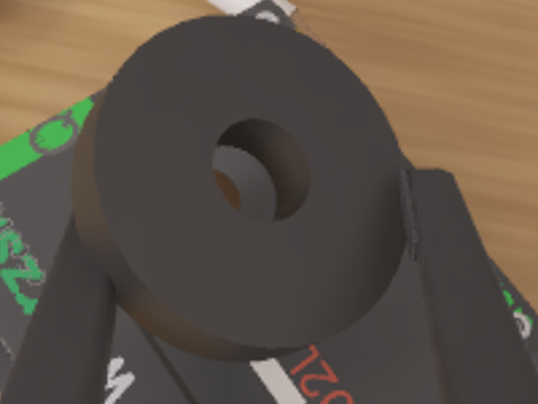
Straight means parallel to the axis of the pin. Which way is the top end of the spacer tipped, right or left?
It's tipped right.
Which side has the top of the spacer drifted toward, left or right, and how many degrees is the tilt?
Right, 18°
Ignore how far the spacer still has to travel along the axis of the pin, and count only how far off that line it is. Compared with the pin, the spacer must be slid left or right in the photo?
Left
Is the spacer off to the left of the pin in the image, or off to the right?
It's off to the right.
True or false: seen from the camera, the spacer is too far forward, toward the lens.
True
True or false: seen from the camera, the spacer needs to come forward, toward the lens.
False
